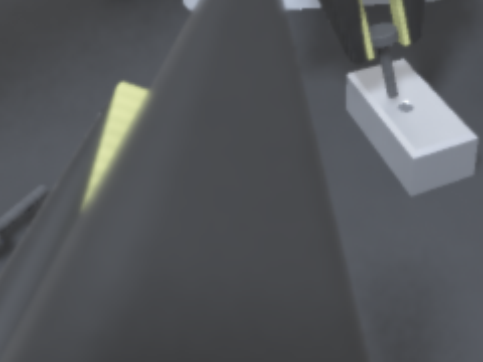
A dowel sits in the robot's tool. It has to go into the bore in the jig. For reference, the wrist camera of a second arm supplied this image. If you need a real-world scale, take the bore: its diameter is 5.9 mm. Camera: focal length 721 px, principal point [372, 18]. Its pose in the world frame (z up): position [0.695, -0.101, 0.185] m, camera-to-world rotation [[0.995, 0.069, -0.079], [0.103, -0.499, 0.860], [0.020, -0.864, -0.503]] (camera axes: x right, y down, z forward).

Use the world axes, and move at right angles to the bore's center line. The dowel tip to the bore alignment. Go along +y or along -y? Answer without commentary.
-y

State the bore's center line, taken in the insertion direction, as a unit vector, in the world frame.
[0.00, 0.00, -1.00]

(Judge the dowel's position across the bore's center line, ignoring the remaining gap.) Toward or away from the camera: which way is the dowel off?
Away from the camera

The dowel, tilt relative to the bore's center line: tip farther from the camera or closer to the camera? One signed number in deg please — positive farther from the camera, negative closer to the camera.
-7

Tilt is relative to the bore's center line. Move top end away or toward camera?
toward

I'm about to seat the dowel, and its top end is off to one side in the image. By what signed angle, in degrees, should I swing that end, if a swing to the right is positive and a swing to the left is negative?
12°

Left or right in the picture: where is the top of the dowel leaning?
Left

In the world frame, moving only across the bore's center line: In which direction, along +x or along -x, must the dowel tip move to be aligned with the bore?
+x

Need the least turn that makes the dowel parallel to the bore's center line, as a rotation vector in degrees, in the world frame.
[7, 13, 0]

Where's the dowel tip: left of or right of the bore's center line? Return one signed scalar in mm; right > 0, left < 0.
-5

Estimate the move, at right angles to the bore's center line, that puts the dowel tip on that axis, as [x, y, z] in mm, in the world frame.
[5.1, -3.2, 0.0]
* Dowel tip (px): [392, 95]
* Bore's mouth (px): [405, 106]
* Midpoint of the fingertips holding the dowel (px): [385, 50]
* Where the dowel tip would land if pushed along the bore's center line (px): [392, 100]
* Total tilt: 14°
